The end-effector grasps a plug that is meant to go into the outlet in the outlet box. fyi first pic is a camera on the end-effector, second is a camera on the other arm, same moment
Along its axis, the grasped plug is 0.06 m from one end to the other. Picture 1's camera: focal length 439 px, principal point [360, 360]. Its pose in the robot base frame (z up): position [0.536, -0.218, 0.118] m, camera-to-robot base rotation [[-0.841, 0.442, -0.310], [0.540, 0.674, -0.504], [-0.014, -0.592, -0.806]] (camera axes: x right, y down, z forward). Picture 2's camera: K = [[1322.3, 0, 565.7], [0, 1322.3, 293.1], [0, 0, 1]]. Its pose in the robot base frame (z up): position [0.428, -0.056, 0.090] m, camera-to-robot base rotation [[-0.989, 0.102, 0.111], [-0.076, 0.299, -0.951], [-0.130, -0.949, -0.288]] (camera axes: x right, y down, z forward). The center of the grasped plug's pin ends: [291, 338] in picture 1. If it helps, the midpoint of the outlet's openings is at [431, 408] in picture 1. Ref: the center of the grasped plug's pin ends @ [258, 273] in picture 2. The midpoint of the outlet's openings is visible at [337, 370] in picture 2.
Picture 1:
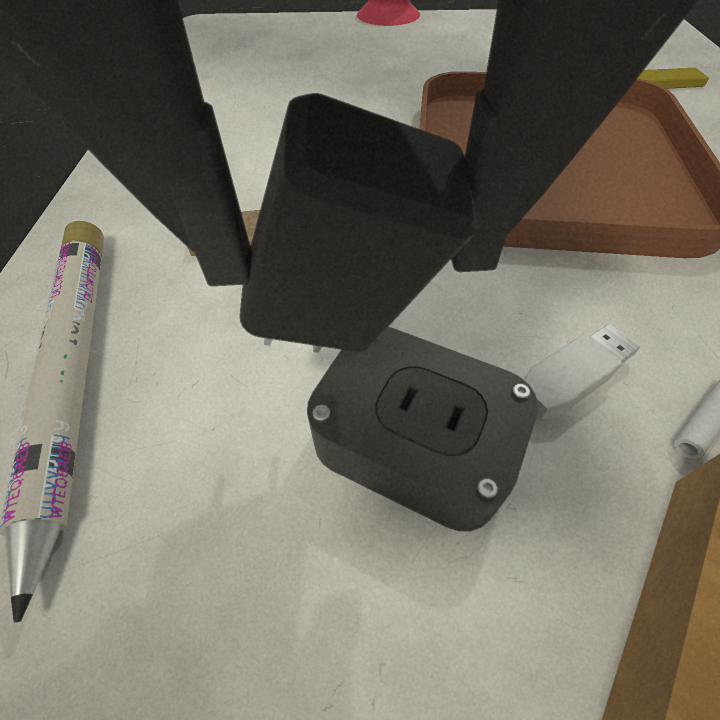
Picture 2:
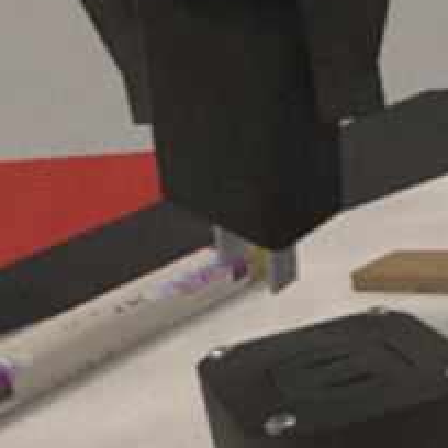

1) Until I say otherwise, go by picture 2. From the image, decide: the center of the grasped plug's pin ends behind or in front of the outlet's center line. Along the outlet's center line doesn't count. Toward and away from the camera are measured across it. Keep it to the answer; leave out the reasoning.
Behind

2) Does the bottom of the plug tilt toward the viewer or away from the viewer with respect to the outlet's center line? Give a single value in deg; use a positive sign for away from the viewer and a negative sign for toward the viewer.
24

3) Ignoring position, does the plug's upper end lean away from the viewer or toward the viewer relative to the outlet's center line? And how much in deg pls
Toward, 24°

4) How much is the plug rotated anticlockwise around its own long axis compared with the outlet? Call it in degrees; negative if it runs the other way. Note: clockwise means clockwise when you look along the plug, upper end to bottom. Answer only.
31

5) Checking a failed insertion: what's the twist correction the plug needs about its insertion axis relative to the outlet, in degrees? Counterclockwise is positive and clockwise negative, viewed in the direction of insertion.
-31°

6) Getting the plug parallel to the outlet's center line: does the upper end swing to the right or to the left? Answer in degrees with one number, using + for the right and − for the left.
-6

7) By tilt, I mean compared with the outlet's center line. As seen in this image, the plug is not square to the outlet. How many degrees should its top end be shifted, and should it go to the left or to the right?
6 degrees, to the left
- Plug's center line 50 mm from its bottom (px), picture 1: [365, 205]
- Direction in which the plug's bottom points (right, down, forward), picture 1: [-0.37, 0.40, 0.84]
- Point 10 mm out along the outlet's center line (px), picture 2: [326, 313]
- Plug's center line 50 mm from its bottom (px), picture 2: [238, 34]
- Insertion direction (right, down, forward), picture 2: [0.13, 0.95, 0.29]
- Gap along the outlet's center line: 0.94 cm
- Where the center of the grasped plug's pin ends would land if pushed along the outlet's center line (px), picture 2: [267, 320]
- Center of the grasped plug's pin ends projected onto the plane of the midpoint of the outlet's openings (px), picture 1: [296, 360]

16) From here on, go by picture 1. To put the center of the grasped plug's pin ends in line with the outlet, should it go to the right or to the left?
Right

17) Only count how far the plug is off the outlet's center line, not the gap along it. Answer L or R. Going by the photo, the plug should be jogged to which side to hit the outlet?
R
